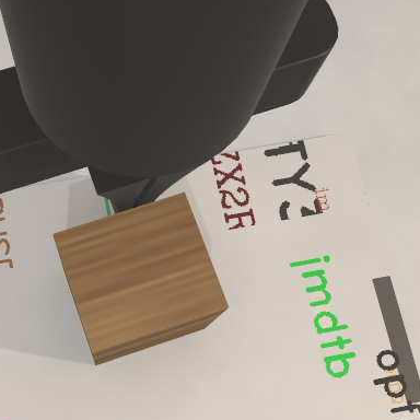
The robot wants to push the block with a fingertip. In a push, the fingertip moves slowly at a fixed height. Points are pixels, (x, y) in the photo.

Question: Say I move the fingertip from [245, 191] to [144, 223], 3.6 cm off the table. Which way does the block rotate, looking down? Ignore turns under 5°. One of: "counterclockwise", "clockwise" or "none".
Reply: counterclockwise
